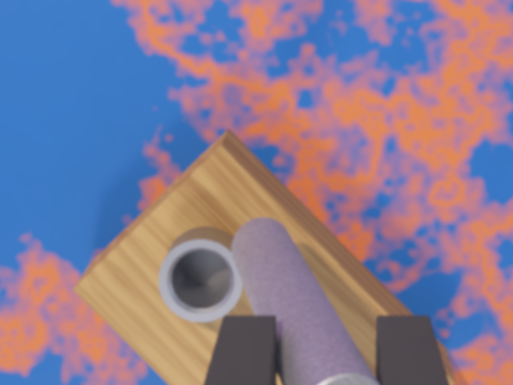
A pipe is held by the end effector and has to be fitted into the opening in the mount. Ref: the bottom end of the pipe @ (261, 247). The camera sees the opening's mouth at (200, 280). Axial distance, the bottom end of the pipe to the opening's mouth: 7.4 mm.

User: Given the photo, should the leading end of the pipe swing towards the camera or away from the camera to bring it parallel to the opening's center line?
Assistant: Towards

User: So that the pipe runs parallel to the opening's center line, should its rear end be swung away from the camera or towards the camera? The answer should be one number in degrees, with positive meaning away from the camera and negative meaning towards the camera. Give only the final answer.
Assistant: +4

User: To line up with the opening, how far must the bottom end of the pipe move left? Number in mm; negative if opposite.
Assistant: +10

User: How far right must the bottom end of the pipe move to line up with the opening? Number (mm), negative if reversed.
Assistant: -10

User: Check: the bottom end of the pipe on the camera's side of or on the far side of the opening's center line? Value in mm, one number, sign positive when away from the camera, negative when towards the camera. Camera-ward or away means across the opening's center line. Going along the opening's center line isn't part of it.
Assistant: -12

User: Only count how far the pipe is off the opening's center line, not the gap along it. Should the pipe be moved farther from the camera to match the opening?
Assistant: Yes
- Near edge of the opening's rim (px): (208, 252)
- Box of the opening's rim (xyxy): [170, 251, 230, 310]
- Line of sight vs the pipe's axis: 21 degrees
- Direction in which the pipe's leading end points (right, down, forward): [-0.23, -0.04, 0.97]
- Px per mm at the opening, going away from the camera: 4.9
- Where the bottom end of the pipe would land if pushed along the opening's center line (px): (263, 234)
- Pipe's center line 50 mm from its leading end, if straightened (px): (236, 372)
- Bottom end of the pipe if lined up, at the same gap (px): (195, 295)
